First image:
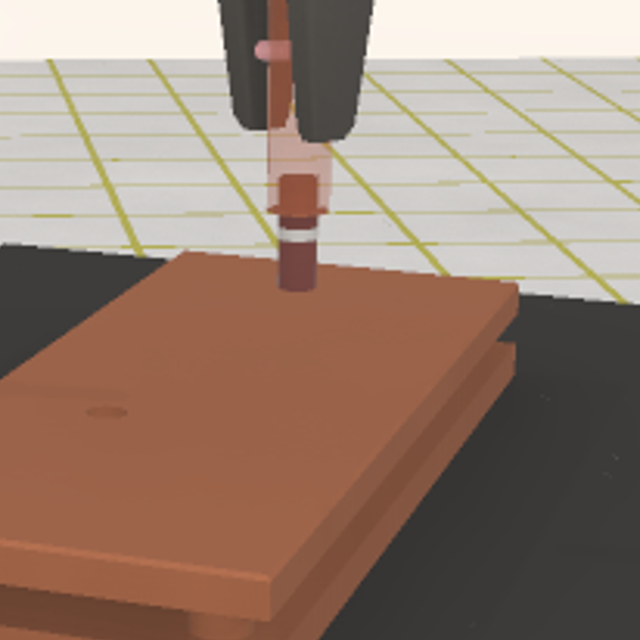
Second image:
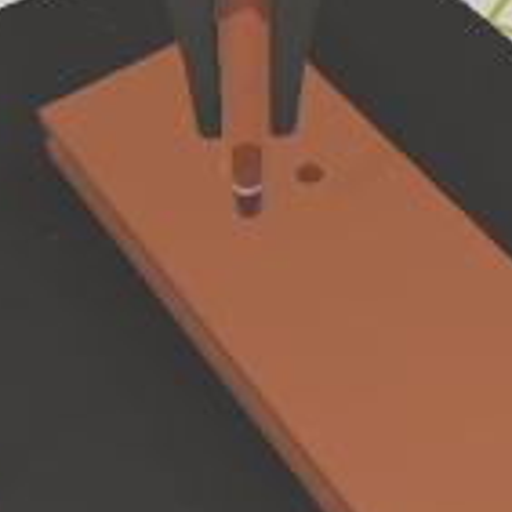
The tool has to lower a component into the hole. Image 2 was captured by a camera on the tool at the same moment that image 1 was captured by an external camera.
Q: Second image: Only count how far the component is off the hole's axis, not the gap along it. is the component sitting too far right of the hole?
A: no
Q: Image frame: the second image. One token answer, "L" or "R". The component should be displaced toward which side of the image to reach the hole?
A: R
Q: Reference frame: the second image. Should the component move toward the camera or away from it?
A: away
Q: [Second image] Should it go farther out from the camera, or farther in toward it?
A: Farther out from the camera, 15.0 mm.
